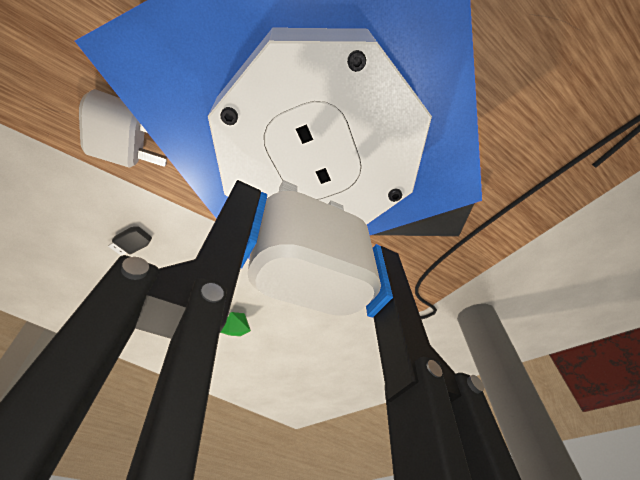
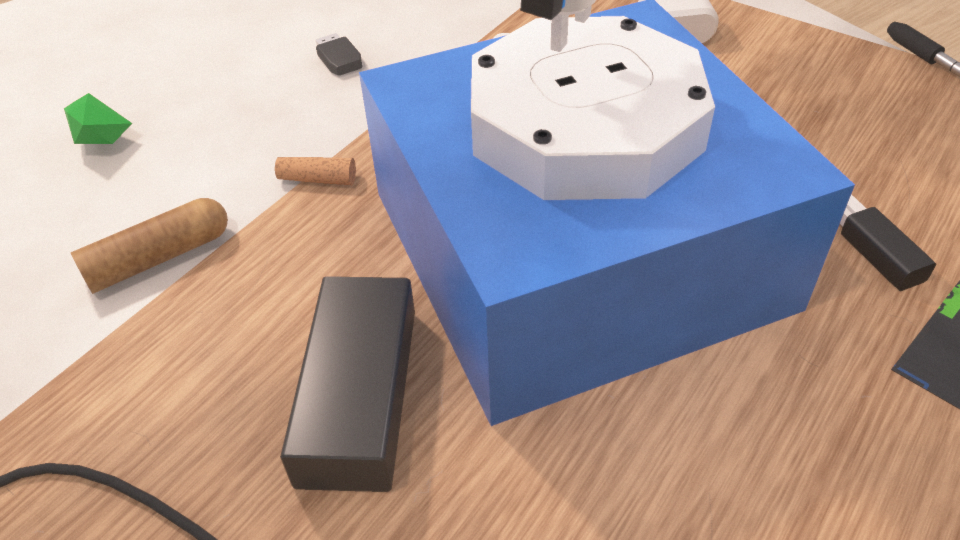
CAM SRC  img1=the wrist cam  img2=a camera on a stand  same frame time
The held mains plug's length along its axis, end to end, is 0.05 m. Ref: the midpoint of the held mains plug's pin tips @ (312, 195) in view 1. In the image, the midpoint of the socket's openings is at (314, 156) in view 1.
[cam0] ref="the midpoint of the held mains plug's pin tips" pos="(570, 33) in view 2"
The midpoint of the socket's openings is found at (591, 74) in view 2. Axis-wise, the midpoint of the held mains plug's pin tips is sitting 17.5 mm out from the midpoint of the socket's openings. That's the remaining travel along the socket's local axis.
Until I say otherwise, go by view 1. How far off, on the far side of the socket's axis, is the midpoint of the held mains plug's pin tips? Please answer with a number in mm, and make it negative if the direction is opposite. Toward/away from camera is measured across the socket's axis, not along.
+8.6
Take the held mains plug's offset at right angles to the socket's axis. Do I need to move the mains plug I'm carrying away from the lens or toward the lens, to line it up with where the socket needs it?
I need to move it toward the lens.
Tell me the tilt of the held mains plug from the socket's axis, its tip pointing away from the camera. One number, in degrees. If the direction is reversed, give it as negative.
0
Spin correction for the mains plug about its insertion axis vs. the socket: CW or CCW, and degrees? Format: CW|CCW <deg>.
CW 40
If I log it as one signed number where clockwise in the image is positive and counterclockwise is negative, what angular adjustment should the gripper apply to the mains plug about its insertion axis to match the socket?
40°
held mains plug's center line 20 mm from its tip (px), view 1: (313, 227)
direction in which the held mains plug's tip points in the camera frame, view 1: [-0.05, -0.69, 0.73]
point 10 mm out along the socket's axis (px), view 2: (593, 52)
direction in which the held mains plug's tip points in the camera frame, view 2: [0.03, 0.68, 0.73]
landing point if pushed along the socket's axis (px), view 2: (568, 72)
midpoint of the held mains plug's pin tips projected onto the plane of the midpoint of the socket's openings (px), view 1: (310, 173)
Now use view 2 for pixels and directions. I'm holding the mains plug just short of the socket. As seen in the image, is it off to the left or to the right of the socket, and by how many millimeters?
To the left, 8.8 mm
